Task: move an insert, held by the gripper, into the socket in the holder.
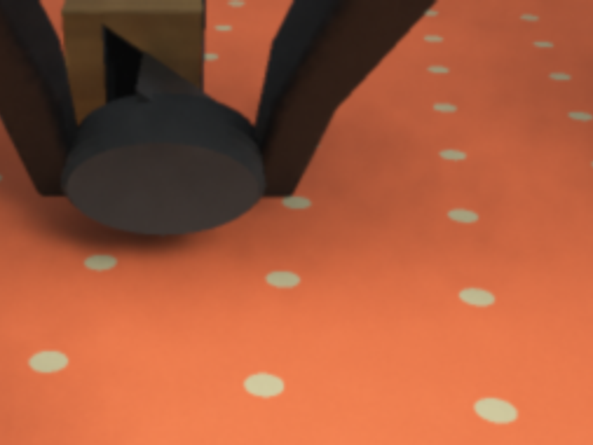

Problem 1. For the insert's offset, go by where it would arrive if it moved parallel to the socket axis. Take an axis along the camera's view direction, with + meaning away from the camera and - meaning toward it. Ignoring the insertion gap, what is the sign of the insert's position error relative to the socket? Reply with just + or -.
+

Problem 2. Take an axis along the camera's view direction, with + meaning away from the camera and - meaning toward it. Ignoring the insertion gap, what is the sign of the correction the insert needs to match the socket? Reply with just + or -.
-

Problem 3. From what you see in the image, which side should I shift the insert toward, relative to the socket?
The left

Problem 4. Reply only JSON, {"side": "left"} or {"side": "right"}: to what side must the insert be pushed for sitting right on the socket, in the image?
{"side": "left"}

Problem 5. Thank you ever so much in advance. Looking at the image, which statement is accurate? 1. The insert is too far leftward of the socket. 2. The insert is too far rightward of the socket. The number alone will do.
2

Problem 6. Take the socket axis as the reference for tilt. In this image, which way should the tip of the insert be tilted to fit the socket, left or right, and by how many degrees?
Left, 2 degrees
